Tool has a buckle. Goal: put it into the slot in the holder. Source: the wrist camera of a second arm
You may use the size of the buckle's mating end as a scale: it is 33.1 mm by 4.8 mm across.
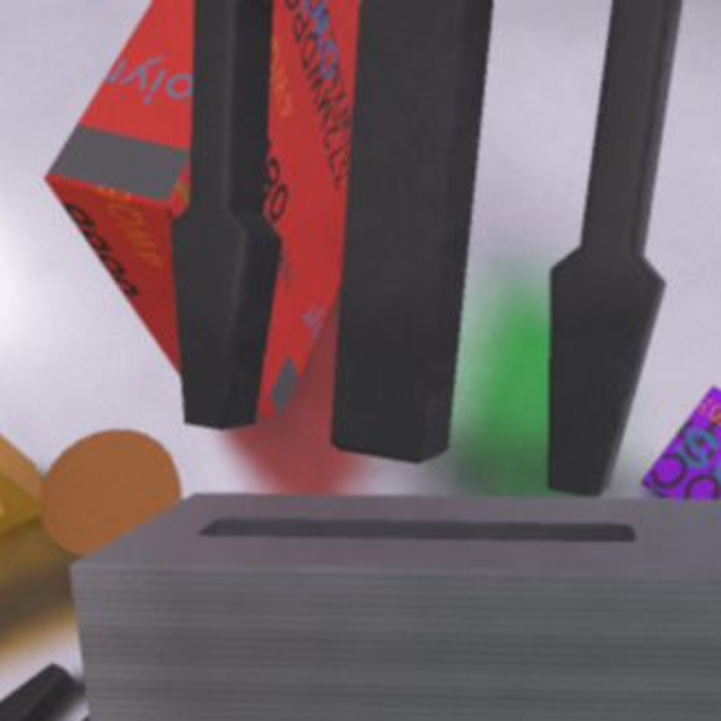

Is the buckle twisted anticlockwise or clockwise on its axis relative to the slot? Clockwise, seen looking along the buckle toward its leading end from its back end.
Clockwise

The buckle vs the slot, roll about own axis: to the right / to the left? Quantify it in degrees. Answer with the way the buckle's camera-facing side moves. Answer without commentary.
14.5° left

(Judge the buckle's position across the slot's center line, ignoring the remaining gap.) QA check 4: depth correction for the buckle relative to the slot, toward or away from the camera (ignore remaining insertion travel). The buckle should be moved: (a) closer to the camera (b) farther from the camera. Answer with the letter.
b

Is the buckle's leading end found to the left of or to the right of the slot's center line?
Left

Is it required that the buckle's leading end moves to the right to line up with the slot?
Yes

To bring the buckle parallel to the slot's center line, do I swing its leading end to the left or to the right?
Right

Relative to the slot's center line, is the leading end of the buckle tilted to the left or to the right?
Left
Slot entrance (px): x=417, y=529
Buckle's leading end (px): x=389, y=453
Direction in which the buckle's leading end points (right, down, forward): [-0.12, 0.96, 0.26]
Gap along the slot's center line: 7.5 mm
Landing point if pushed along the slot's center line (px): x=393, y=559
